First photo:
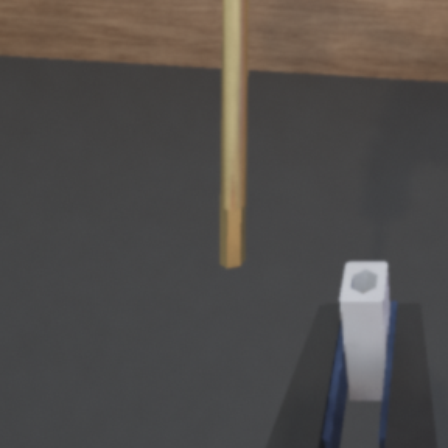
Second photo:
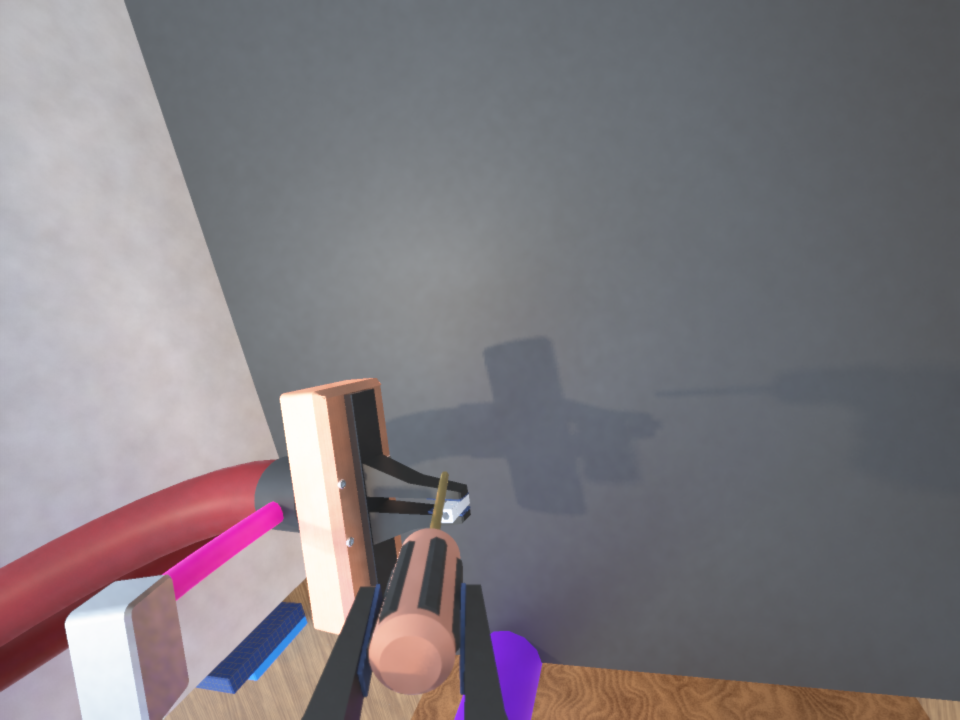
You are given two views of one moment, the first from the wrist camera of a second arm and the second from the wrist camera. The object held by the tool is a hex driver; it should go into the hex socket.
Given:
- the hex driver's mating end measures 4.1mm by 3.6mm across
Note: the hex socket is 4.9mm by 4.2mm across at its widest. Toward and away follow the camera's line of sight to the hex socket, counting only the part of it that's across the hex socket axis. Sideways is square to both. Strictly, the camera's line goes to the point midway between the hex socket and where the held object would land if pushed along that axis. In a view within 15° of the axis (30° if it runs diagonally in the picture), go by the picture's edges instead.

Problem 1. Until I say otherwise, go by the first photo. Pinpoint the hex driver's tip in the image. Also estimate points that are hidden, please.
(232, 263)
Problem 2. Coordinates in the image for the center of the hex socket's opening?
(364, 281)
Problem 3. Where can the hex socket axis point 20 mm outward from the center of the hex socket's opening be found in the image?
(357, 185)
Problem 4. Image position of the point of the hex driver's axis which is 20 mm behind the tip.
(234, 145)
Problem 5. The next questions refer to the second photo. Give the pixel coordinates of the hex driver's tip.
(444, 474)
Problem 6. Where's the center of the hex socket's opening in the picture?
(445, 516)
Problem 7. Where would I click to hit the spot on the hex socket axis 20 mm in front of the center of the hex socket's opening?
(428, 534)
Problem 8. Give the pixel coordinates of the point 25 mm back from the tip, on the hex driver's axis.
(441, 494)
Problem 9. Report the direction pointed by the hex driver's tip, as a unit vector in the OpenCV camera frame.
[-0.02, -0.08, 1.00]
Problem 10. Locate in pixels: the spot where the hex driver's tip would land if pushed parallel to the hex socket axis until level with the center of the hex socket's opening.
(445, 474)
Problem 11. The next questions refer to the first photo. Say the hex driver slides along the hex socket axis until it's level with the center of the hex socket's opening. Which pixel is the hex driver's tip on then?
(233, 266)
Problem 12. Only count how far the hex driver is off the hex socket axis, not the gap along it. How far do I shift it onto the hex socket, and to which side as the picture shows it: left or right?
20 mm to the right
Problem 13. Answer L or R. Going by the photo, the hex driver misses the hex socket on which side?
L
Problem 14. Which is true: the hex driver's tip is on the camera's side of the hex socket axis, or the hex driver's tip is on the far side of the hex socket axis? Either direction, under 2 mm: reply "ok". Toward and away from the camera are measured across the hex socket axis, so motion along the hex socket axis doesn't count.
Far side
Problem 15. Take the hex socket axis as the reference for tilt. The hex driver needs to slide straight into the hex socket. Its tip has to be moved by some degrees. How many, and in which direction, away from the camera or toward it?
19.7 degrees, away from the camera.
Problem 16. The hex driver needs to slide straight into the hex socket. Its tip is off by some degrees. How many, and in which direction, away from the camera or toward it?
19.7 degrees, toward the camera.
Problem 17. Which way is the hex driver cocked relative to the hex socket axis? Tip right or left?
Left
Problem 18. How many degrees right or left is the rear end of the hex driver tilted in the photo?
7.6° right.
